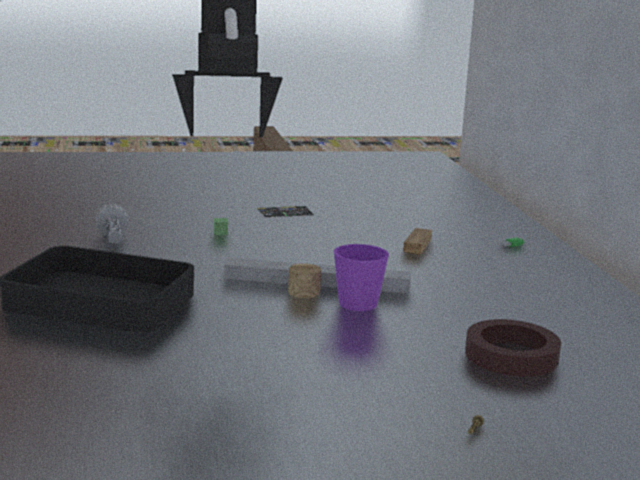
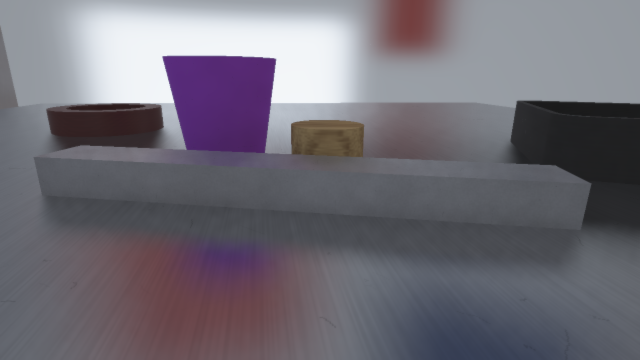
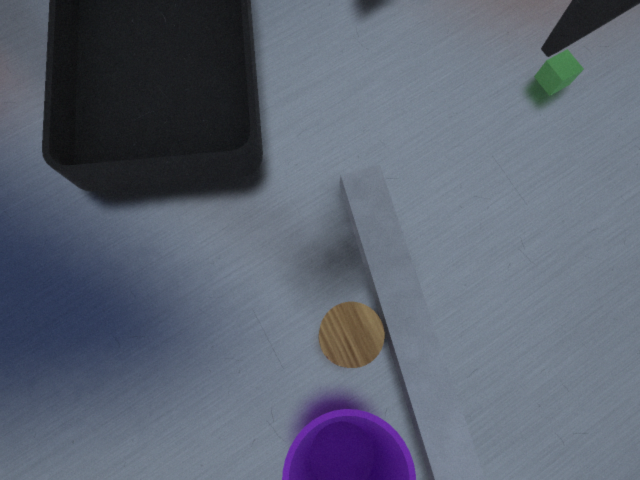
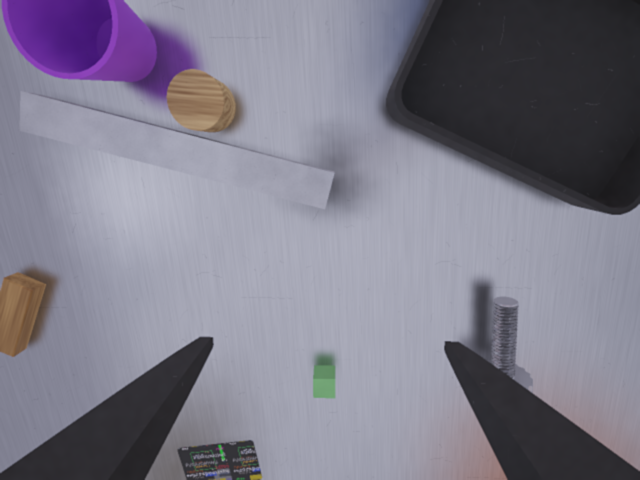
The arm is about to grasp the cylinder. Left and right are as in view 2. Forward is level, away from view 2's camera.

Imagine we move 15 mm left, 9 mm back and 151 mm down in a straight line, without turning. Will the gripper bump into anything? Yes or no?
No
